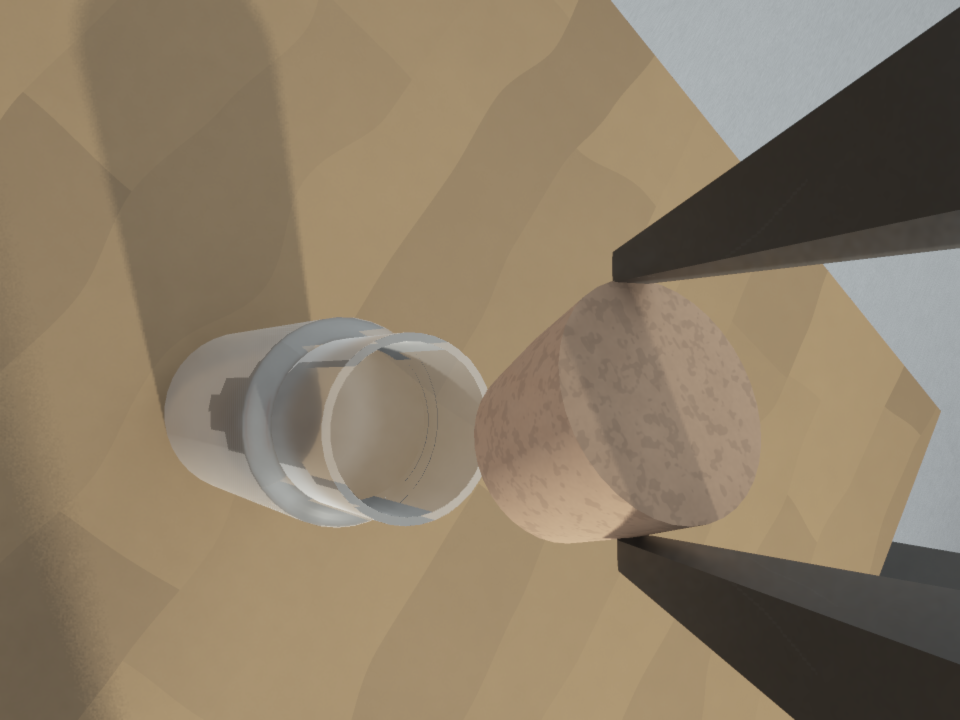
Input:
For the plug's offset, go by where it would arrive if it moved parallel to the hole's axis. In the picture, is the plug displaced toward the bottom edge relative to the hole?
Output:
Yes

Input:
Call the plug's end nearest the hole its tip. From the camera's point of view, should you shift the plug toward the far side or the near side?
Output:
The near side

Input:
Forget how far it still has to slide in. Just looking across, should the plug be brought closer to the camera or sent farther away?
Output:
closer

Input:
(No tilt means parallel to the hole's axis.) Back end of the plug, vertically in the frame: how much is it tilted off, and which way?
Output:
19°, up

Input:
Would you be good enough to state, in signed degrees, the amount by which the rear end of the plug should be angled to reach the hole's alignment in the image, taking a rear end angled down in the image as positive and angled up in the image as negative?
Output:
+19°

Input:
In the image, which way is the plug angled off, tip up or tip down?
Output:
Tip down

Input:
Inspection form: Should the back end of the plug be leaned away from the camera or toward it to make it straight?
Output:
The back end should be leaned 3° away from the camera.

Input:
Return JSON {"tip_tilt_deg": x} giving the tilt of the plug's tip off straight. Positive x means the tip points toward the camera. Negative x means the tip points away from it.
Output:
{"tip_tilt_deg": -3}

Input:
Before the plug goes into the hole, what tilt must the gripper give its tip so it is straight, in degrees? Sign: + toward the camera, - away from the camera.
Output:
+3°
